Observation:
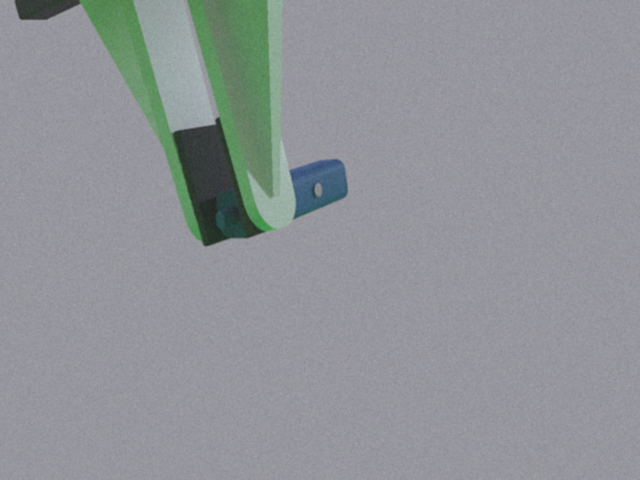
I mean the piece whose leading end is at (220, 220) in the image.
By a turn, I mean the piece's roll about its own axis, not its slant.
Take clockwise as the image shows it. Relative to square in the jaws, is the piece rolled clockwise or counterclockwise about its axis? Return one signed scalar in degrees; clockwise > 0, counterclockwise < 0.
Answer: 8.7
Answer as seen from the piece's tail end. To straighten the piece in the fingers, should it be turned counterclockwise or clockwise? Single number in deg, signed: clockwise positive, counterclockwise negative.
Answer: 8.7
